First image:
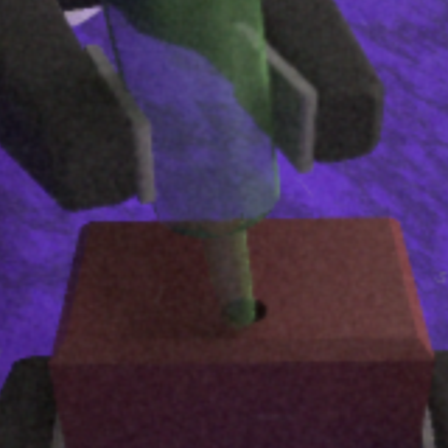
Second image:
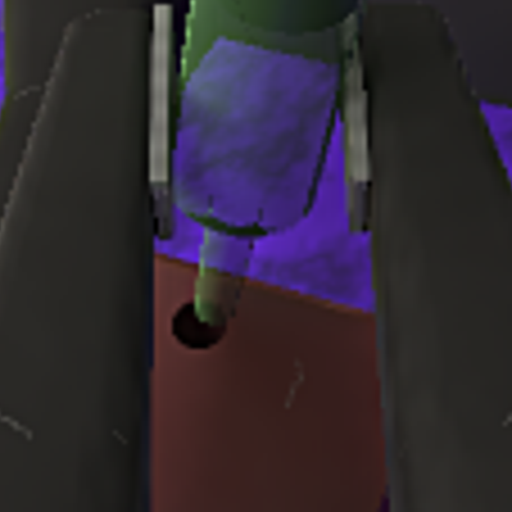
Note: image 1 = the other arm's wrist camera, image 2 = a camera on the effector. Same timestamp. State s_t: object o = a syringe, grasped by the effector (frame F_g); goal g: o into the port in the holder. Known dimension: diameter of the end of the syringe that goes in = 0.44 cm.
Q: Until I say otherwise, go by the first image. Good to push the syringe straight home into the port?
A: No. Swing the syringe's rear end 7° right and 10° to the far side, pivoting on its tip. Move the syringe 0.8 mm right and 1.6 mm to the far side. Then slide it straight in.
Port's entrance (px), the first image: [245, 310]
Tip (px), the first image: [238, 316]
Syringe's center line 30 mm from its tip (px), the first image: [190, 56]
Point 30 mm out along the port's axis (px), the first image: [243, 21]
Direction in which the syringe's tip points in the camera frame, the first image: [0.14, 0.60, 0.79]
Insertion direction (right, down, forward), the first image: [0.02, 0.74, 0.68]
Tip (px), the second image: [214, 308]
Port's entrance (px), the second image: [199, 324]
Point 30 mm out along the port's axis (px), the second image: [177, 105]
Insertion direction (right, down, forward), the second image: [0.04, 0.61, 0.79]
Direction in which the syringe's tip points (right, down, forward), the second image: [-0.13, 0.70, 0.70]
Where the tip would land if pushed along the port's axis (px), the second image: [215, 311]
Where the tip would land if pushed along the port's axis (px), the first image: [238, 320]
